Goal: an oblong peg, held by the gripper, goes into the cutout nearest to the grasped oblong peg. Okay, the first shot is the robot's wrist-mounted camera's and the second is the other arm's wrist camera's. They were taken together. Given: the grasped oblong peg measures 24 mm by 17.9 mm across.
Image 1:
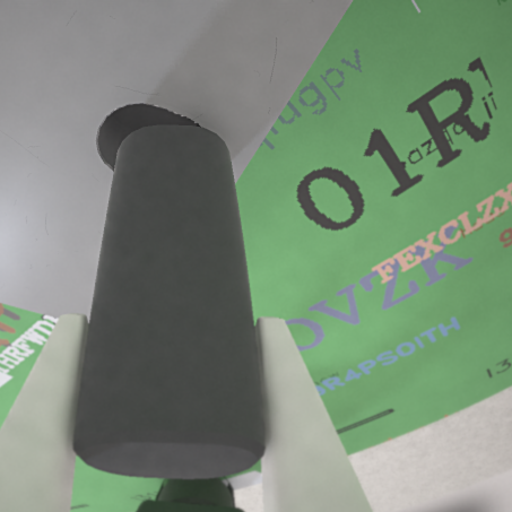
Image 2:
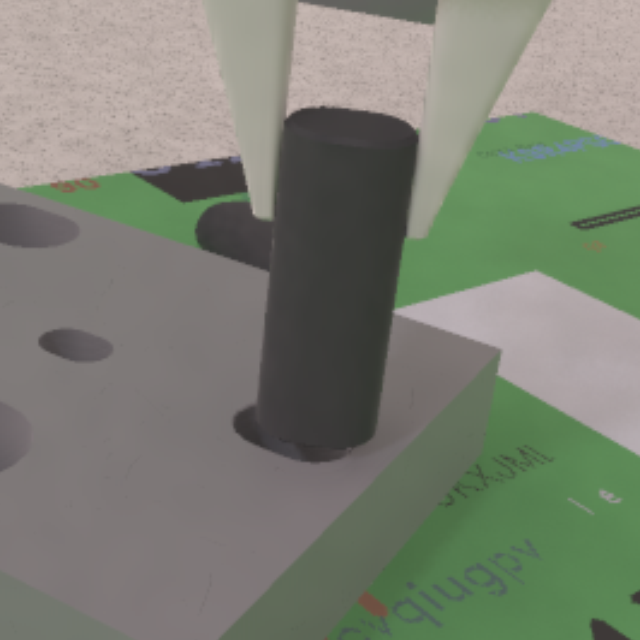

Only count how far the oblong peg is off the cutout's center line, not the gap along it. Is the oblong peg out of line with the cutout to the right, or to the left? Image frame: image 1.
right
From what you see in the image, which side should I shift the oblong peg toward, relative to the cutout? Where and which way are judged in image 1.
The left
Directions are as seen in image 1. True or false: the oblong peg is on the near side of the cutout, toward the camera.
False
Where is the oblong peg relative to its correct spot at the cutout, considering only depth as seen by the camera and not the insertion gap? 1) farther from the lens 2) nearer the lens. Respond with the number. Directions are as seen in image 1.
1
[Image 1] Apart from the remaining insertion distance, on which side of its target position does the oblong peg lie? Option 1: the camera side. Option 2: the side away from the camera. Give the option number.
2
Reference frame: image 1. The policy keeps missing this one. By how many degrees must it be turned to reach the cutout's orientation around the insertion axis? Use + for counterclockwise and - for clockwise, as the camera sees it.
-23°
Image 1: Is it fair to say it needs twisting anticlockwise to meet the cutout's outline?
No
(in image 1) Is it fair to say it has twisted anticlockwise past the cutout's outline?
Yes
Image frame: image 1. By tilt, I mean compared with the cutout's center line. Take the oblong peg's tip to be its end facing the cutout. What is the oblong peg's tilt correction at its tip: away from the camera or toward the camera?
The tip needs 3° away from the camera.
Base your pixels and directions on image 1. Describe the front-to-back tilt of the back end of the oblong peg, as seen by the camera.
Leaning away from the camera
